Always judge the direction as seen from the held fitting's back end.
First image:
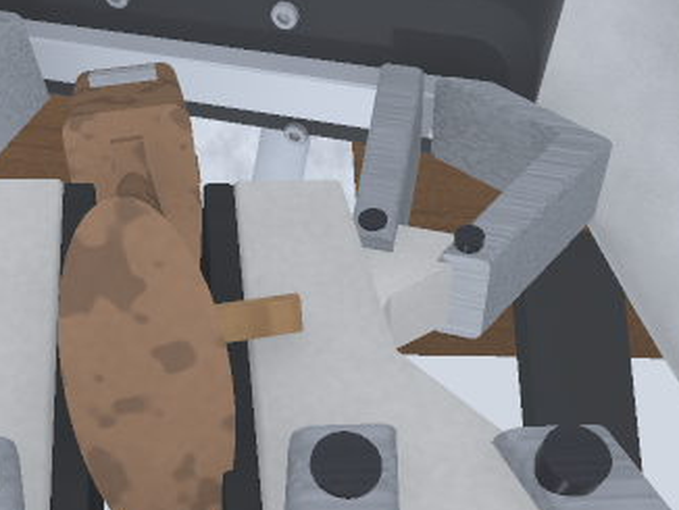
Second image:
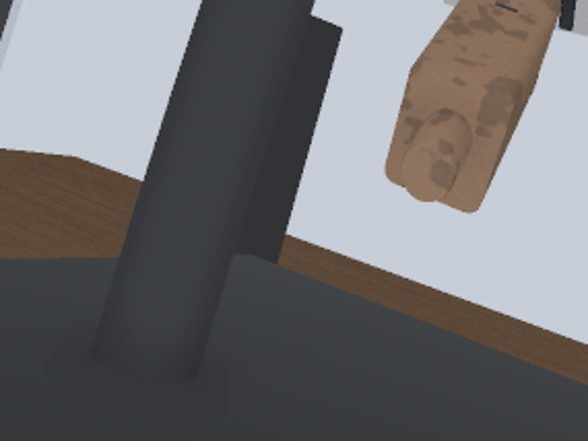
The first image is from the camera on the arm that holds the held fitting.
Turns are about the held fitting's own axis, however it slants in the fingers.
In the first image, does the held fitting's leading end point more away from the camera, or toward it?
away
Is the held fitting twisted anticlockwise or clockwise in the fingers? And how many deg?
anticlockwise, 7.5°
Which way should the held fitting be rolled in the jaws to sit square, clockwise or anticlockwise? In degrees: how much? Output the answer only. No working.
clockwise, 7.5°
